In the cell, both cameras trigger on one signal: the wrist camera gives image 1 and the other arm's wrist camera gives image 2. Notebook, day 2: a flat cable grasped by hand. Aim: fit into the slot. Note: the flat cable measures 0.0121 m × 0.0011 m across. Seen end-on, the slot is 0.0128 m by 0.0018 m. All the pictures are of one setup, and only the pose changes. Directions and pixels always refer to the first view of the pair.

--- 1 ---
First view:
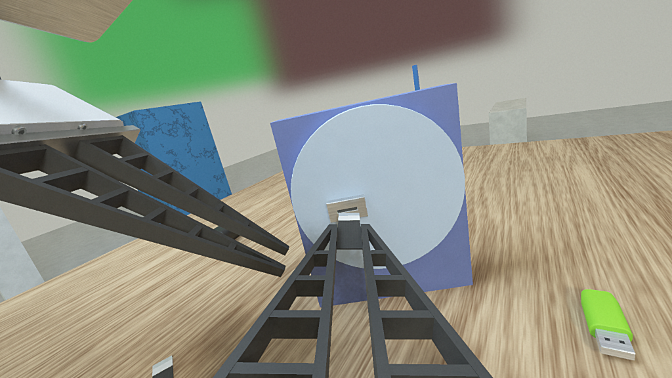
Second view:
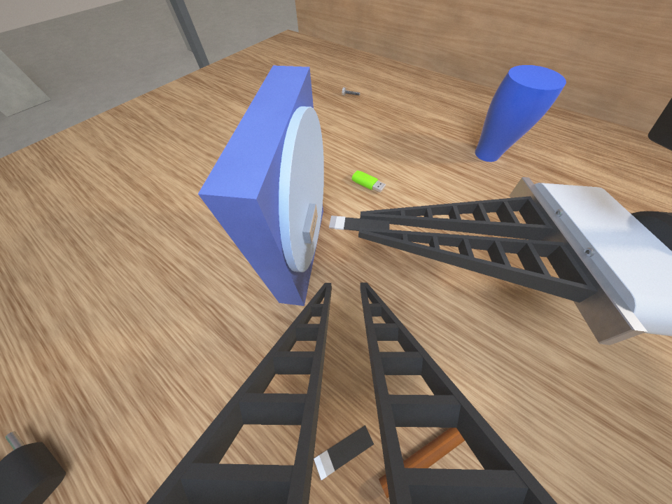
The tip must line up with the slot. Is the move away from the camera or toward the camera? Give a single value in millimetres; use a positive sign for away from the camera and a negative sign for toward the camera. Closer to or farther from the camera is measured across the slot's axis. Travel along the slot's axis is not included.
2.3

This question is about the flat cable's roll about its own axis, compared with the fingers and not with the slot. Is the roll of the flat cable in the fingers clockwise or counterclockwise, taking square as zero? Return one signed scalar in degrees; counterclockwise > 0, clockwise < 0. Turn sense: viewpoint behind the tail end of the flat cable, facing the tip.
0

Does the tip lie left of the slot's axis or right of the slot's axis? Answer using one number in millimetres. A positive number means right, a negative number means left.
1.0
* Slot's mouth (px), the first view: (347, 210)
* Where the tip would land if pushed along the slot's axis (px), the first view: (348, 206)

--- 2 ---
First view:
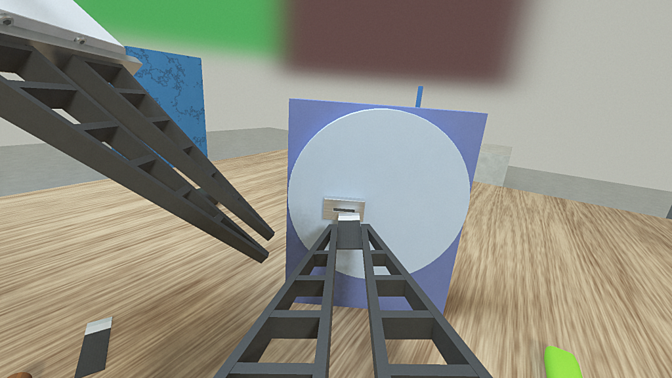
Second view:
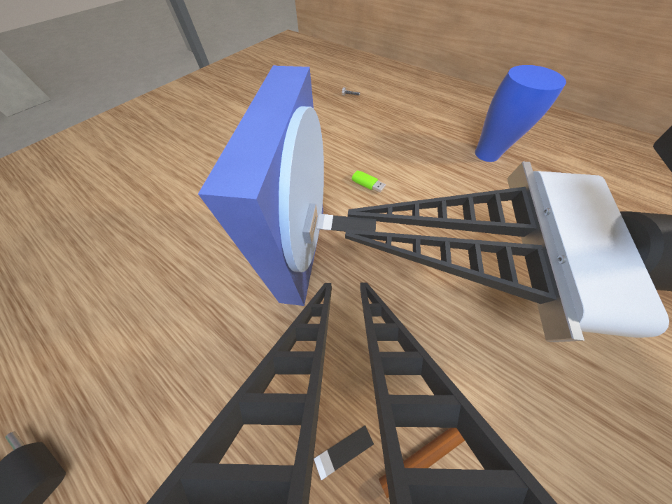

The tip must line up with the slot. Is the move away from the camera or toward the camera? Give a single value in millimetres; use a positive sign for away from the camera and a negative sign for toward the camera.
-1.1

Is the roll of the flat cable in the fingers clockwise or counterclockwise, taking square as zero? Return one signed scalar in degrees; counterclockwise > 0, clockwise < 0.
0

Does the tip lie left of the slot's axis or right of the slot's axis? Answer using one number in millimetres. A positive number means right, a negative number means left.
3.0
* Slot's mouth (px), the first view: (343, 210)
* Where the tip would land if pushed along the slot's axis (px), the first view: (348, 212)

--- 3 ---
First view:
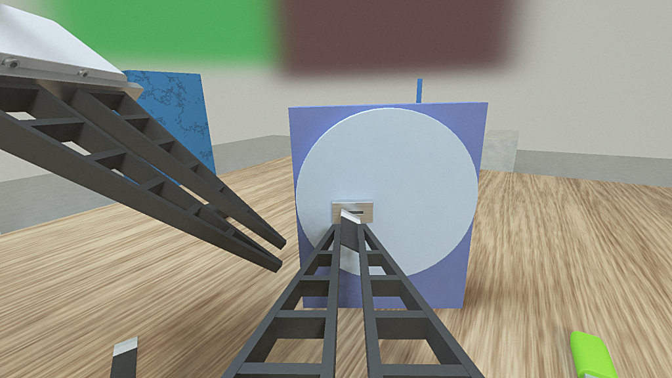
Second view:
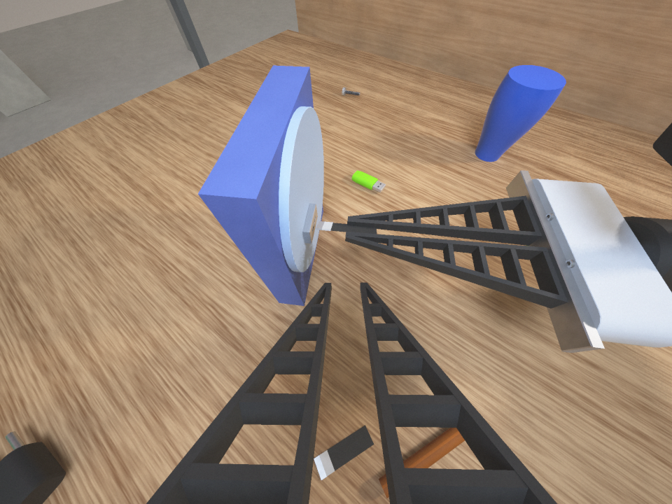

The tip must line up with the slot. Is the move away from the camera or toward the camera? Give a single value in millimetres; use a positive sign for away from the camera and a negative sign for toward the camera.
0.6

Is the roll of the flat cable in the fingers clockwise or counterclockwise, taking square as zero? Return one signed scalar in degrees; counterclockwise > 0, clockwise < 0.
-29

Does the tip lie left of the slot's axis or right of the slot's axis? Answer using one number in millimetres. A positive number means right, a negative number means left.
-1.3
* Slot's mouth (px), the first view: (352, 212)
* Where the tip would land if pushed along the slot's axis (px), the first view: (350, 212)

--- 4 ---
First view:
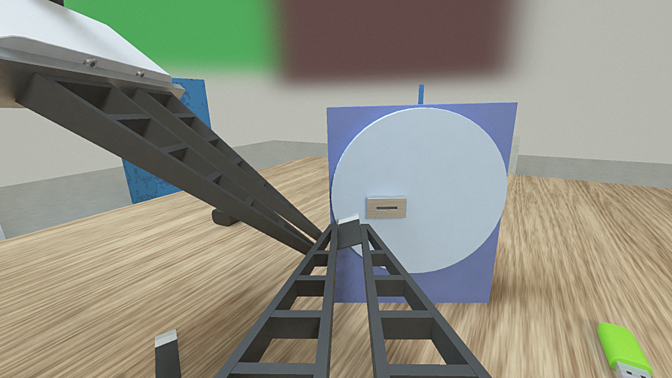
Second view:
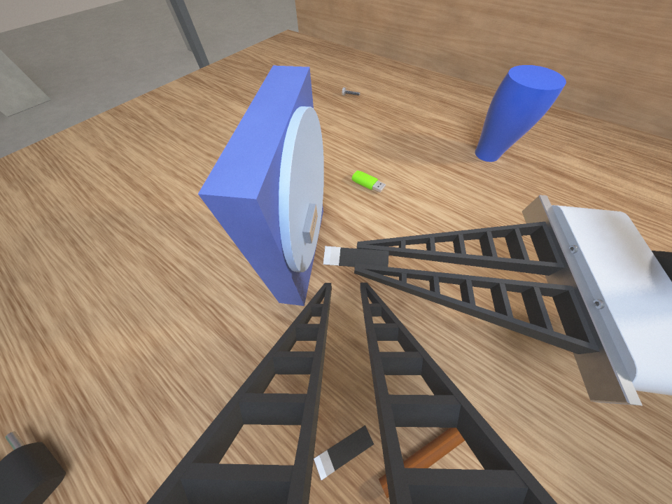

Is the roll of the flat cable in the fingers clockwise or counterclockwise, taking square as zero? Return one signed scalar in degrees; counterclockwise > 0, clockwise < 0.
16

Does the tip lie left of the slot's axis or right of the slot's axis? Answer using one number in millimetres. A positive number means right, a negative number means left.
-23.7
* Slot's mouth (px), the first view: (386, 208)
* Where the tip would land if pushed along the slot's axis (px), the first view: (348, 209)

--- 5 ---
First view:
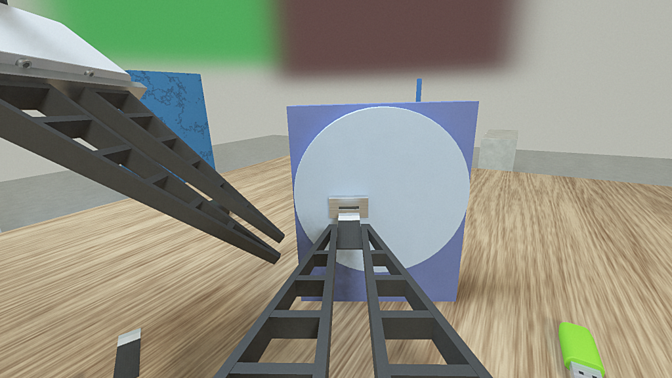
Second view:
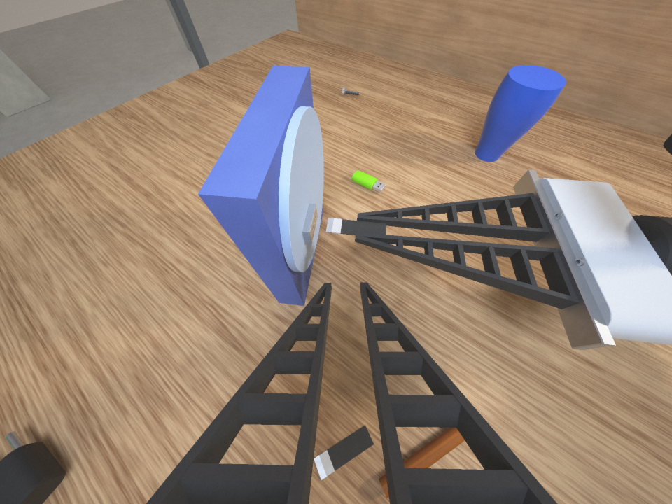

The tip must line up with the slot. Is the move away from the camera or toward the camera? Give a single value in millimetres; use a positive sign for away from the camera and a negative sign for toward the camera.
0.0

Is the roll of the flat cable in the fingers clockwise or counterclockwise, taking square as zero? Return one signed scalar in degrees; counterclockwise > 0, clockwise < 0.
0

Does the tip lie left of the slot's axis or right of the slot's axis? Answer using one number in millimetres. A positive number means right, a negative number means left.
0.0
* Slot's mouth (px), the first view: (348, 208)
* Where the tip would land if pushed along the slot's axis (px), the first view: (348, 208)
